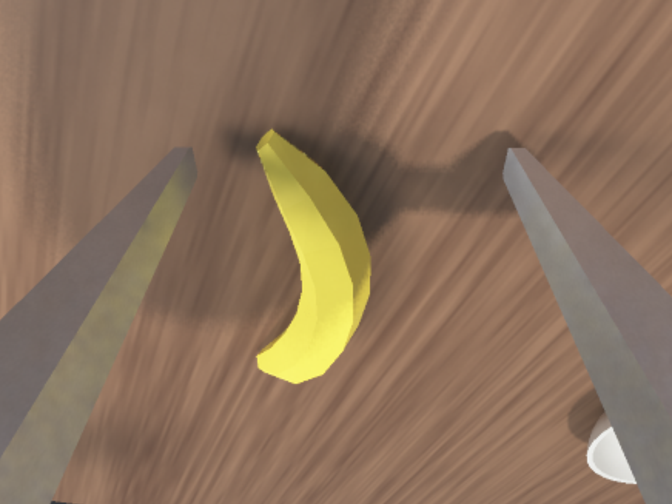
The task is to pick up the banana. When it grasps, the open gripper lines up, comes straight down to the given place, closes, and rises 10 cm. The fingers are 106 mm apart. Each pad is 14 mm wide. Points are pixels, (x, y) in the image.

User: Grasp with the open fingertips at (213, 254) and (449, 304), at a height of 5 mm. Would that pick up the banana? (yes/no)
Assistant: yes
